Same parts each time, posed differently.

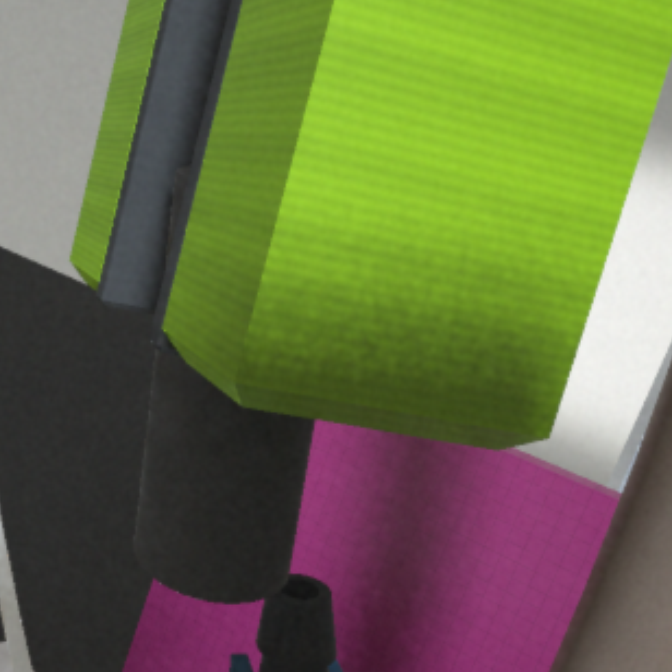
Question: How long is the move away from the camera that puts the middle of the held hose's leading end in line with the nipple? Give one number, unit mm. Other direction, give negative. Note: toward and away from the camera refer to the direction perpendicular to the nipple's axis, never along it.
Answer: +4
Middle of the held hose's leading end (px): [209, 559]
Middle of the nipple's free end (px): [299, 588]

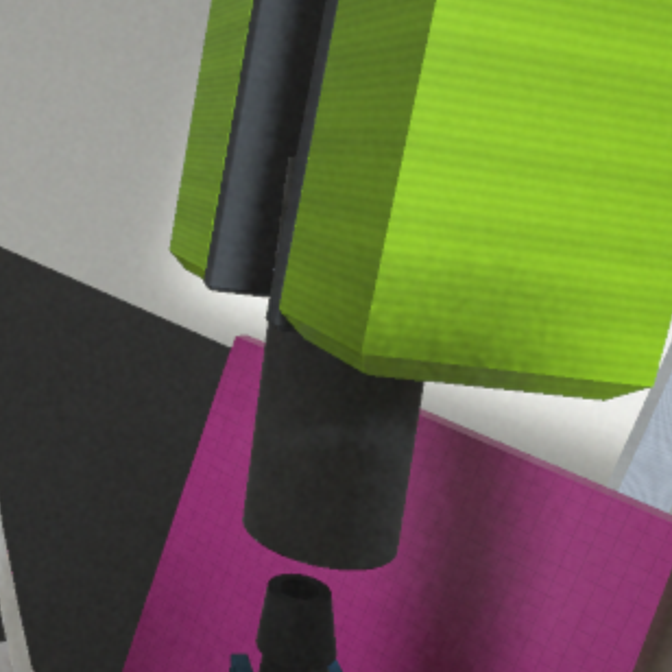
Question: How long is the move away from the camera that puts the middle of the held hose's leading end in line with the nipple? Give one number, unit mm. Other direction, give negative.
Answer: -1
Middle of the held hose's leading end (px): [317, 536]
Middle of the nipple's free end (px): [299, 588]
